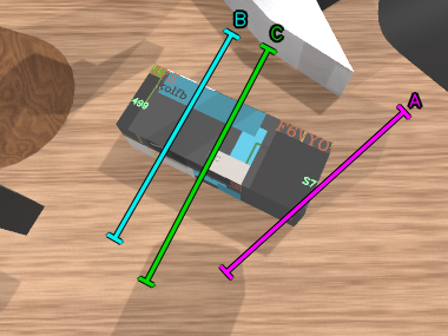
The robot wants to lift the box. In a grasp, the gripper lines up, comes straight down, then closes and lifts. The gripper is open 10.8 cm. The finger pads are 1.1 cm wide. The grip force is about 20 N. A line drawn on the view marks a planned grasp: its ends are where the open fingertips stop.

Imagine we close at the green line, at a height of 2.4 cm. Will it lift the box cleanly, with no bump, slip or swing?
Yes
